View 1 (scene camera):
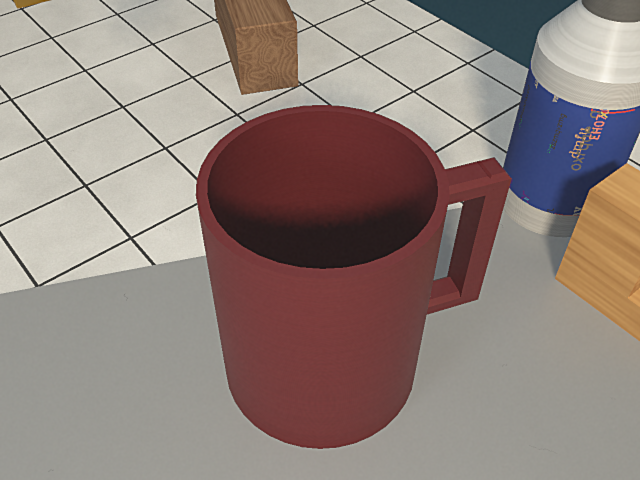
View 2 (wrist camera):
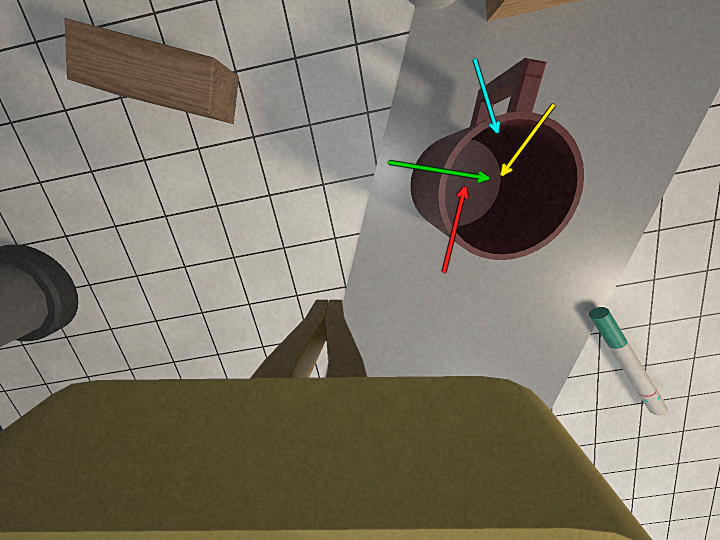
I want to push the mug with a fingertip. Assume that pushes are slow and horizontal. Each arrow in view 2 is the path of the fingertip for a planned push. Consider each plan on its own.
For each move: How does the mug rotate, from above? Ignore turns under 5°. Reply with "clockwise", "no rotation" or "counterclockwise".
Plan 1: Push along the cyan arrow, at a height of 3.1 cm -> clockwise
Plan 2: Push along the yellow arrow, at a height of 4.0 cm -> clockwise
